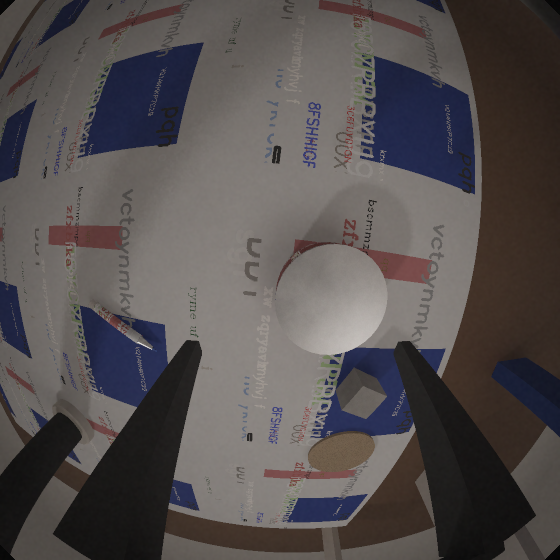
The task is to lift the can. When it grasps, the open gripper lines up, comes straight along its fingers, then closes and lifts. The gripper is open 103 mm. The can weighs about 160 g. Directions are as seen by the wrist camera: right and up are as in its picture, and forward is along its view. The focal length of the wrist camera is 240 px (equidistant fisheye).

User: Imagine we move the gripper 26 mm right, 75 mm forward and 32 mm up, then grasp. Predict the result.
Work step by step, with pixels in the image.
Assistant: Open fingertips: [261, 282] and [384, 284]
Their height above the table: 12 mm
Way in: clear.
The fingers overlap it by 26 mm from their tips.
Width at the pads: 84 mm
Once gripped, the pads press on it head-on.
Weight: about 160 g
Center of mass: [329, 296]
The pads can hold that.
Answer: It's held firmly, and lifts cleanly.

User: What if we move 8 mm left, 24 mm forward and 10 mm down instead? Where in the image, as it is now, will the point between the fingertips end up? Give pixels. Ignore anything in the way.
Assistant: [283, 355]

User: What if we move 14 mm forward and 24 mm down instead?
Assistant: [298, 382]

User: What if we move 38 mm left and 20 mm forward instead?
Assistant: [233, 339]

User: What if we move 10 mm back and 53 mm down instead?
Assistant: [300, 446]

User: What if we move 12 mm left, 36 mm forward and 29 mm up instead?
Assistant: [277, 289]

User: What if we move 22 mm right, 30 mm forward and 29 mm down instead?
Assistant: [330, 378]

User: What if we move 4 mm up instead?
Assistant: [302, 342]

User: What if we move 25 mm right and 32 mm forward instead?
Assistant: [335, 334]
